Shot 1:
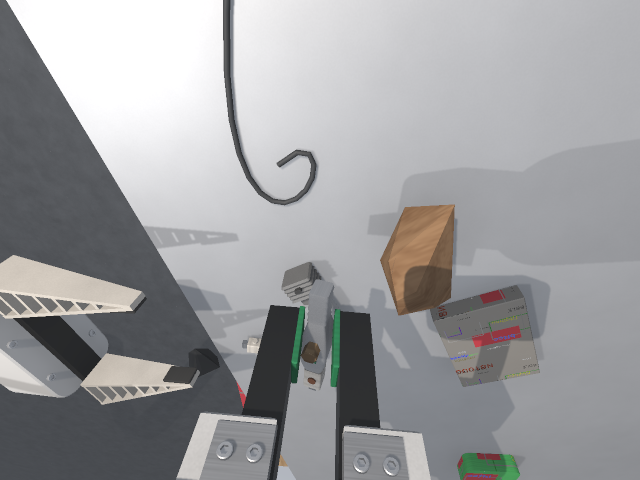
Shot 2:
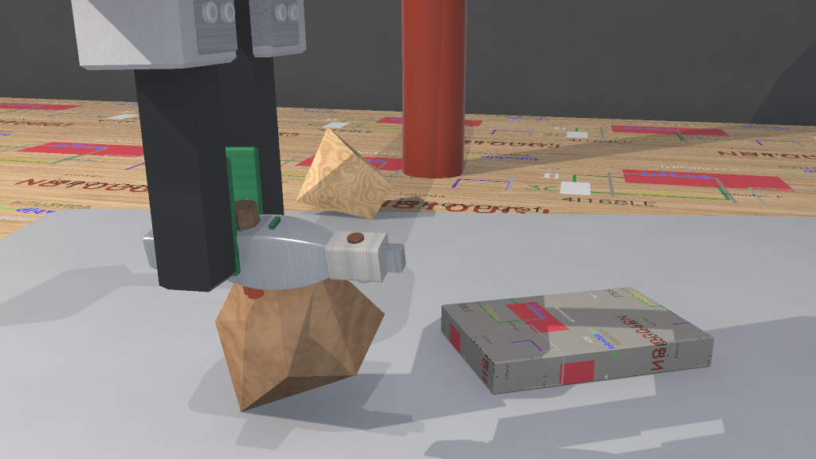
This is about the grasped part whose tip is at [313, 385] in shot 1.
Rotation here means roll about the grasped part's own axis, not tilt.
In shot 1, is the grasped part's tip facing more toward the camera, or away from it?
away
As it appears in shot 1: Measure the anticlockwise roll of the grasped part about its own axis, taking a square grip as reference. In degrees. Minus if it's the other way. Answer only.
-14
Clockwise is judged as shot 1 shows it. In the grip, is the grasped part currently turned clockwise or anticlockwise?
clockwise
